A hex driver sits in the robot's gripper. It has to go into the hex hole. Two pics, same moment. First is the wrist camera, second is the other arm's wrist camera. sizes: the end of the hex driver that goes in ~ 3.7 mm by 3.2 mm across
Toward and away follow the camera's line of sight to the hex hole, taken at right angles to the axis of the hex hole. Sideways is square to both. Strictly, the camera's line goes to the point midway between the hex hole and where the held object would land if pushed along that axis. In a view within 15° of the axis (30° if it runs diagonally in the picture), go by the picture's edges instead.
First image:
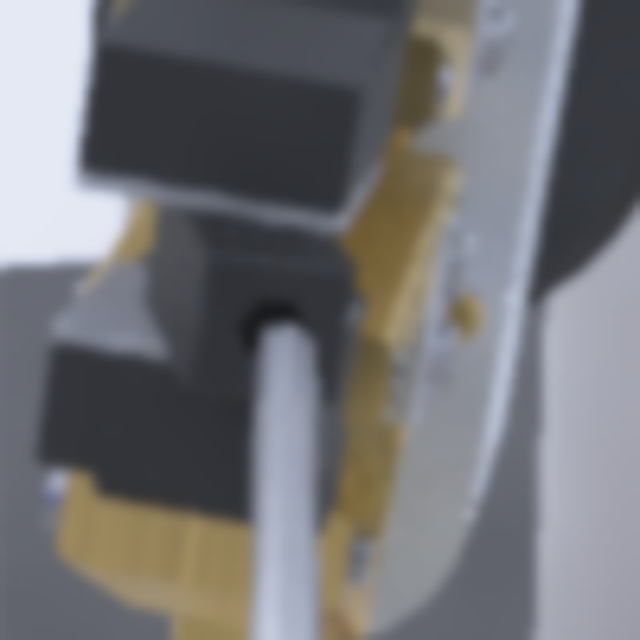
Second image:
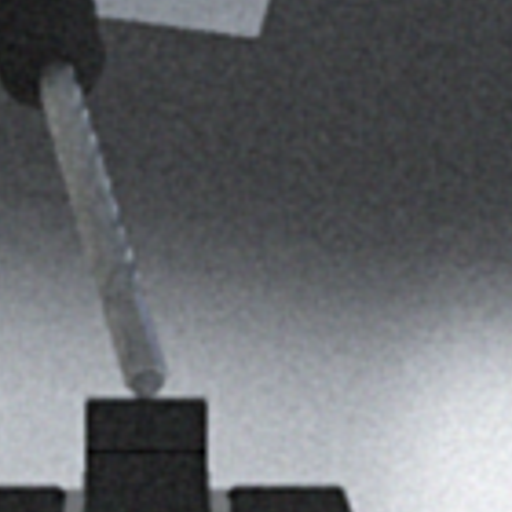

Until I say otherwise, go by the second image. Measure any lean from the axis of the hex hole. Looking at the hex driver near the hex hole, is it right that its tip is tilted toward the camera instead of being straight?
Yes

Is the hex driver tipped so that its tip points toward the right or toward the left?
Its tip points toward the right.

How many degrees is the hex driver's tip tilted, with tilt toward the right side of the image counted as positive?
11°

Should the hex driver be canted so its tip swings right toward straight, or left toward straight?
Left
